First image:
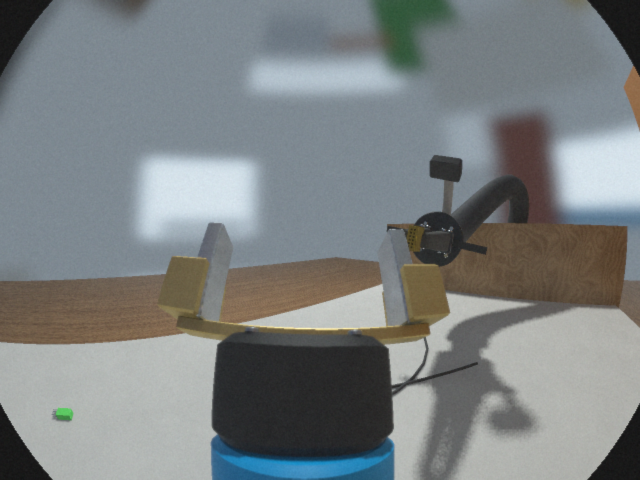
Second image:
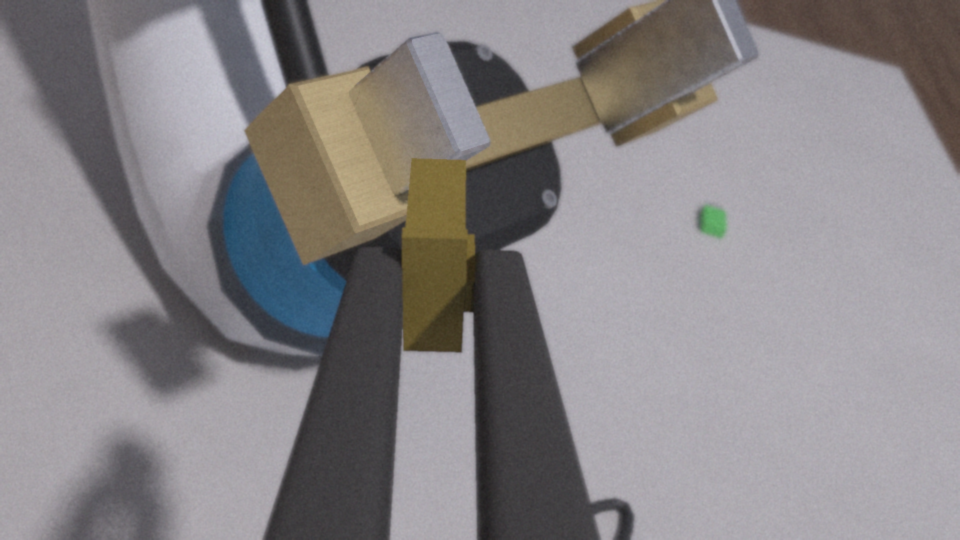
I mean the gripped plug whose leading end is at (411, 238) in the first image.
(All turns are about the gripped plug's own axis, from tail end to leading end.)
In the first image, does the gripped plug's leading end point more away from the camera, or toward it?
toward
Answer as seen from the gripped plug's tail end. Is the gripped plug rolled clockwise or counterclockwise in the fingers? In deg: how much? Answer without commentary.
0°
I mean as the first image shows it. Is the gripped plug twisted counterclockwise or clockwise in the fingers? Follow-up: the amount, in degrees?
0°
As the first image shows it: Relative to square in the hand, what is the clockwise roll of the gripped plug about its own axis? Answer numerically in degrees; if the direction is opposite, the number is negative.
0
